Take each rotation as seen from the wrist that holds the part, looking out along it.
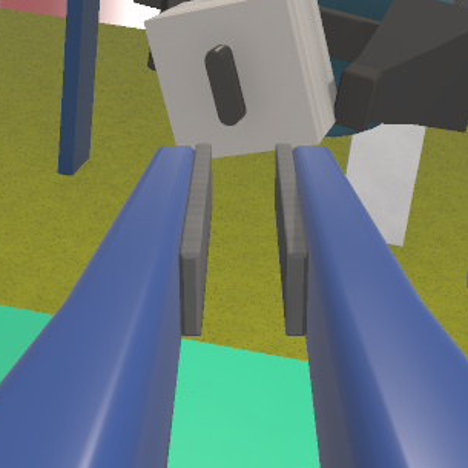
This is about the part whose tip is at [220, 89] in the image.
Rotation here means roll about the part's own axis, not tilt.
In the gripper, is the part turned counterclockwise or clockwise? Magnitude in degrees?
Clockwise, 25°

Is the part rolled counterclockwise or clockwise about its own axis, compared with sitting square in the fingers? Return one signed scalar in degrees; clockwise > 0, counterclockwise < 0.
25
